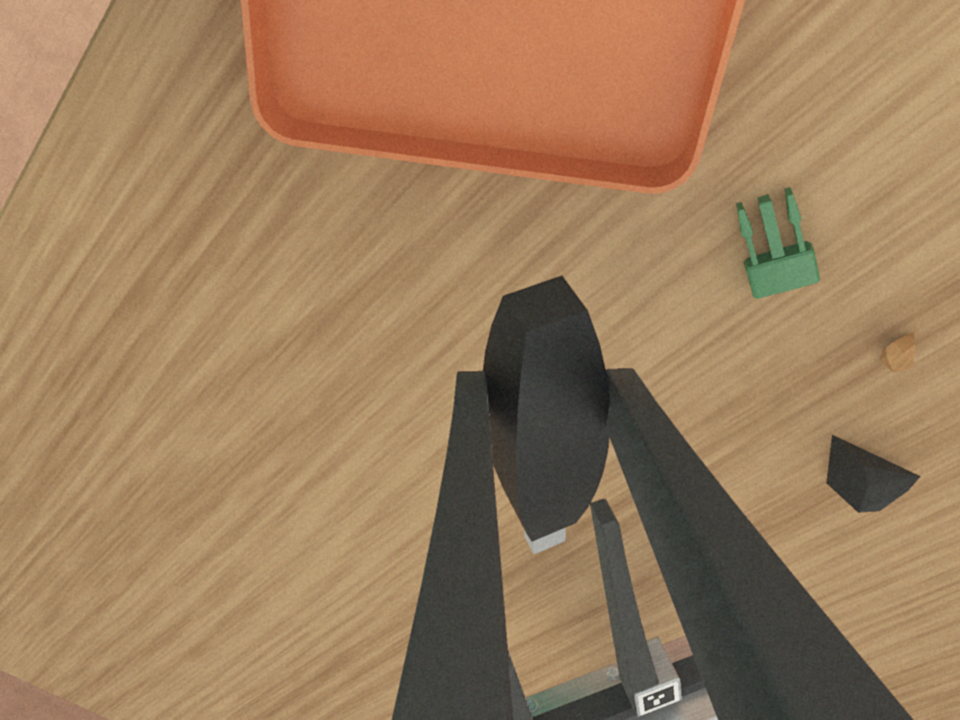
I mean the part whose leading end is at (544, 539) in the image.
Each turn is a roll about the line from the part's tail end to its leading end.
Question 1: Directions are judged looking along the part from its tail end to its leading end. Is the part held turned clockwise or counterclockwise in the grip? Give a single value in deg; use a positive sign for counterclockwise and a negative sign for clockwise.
22
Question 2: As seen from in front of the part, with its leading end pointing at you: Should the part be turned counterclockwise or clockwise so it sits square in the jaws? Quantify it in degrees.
Counterclockwise, 22 degrees
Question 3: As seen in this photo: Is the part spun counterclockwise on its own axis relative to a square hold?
Yes
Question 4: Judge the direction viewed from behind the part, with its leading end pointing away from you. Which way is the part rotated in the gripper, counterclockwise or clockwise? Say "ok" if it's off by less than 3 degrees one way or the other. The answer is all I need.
Counterclockwise
